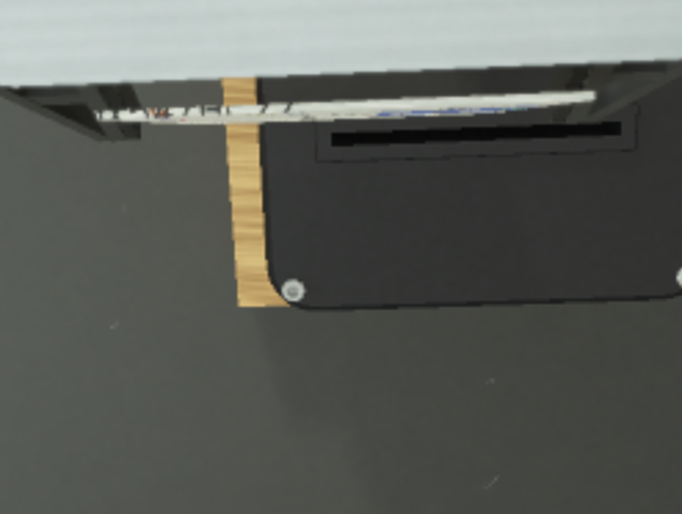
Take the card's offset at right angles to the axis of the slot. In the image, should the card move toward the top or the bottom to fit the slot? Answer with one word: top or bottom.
bottom

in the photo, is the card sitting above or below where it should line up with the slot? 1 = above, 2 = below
1

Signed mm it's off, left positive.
25.5 mm

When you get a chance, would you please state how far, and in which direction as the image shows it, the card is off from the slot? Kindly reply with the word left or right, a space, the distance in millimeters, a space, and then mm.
left 25.5 mm

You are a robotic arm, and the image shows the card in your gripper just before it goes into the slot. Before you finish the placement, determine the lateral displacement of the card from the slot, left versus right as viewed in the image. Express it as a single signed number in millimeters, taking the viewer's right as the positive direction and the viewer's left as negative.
-25.5 mm

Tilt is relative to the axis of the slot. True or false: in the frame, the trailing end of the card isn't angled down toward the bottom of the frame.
True

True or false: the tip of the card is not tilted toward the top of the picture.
True

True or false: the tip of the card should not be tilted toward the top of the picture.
False
